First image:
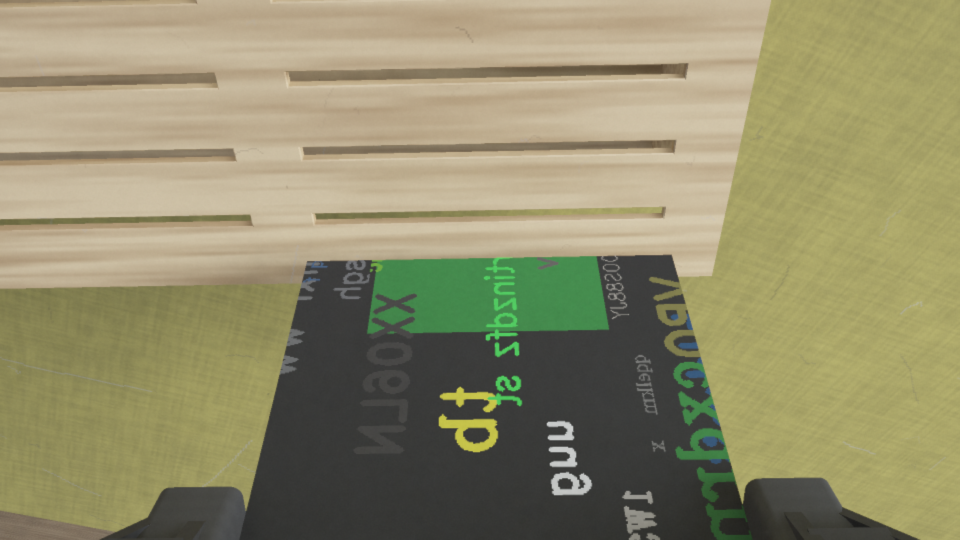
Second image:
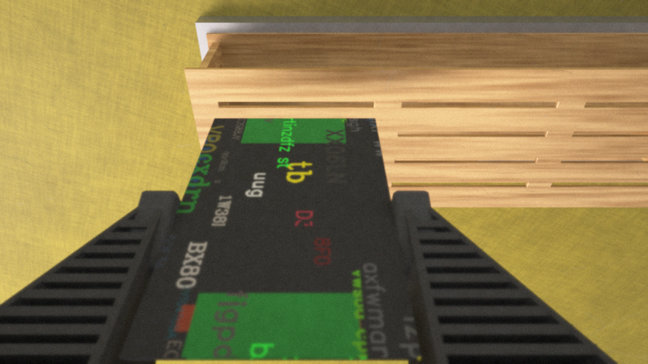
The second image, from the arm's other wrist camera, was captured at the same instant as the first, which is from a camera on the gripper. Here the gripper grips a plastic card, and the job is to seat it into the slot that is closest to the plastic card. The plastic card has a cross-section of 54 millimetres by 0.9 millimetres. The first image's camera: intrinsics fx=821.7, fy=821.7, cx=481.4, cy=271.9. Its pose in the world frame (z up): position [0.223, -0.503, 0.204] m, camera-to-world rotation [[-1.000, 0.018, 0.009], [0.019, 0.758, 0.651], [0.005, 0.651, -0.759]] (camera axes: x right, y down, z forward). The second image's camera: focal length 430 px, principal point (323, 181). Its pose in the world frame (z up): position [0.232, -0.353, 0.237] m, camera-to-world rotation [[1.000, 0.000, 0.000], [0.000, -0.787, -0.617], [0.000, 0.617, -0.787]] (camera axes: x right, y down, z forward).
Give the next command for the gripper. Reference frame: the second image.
It's lined up and straight, so slide it straight in.
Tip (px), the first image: (489, 259)
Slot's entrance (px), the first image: (488, 216)
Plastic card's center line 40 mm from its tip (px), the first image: (493, 489)
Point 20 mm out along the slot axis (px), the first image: (489, 302)
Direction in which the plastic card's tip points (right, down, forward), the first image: [0.00, -0.65, 0.76]
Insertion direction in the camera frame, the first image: [0.00, -0.65, 0.76]
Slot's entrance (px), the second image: (296, 104)
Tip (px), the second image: (294, 118)
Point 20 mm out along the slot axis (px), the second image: (293, 134)
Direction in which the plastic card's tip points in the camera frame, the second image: [0.00, -0.62, 0.79]
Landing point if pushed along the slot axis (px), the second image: (296, 104)
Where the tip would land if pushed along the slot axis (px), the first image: (488, 217)
